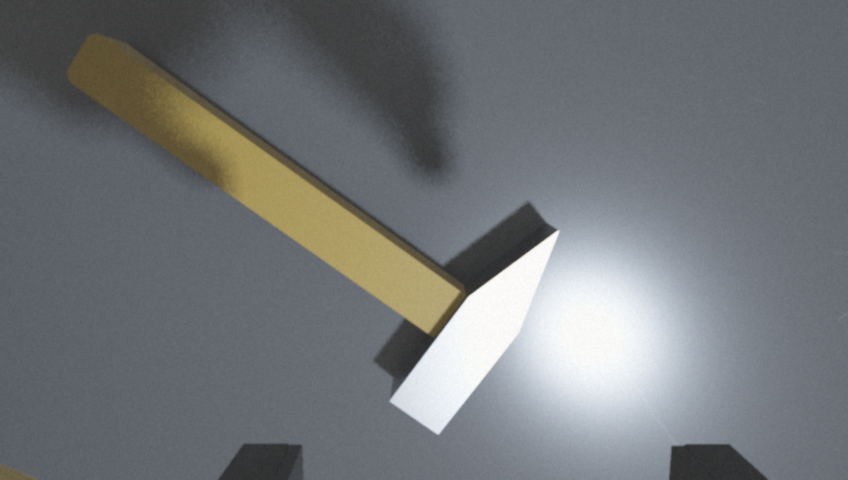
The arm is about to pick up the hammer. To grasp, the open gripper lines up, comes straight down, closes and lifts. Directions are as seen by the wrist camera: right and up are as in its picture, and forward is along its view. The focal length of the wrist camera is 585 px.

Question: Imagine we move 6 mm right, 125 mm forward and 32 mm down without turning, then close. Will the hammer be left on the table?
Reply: Yes.

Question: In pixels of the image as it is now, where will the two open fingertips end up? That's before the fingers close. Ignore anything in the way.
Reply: (386, 428) and (549, 428)
